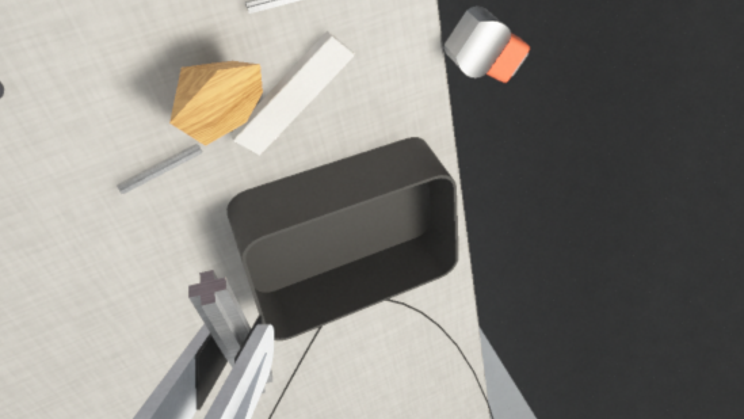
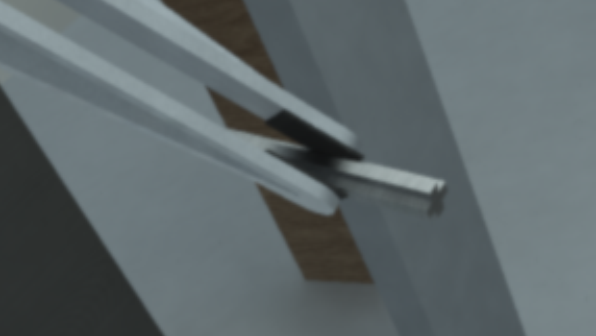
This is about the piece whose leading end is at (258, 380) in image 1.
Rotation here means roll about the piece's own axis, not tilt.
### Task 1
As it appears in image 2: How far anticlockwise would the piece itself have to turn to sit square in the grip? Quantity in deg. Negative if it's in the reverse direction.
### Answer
17
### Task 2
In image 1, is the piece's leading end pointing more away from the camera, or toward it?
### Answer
Away
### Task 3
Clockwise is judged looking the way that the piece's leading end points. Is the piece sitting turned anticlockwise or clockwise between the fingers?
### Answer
Anticlockwise
